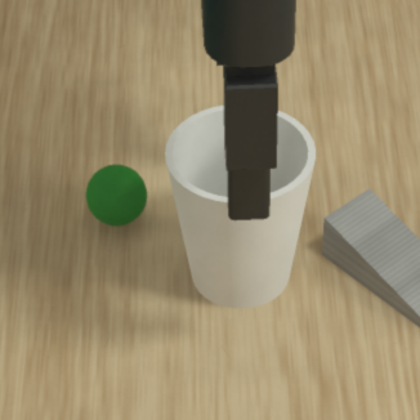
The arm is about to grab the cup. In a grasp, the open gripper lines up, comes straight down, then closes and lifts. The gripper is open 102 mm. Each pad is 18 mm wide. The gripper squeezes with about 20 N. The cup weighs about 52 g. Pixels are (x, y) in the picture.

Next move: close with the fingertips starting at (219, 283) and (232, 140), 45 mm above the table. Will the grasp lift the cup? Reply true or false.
true
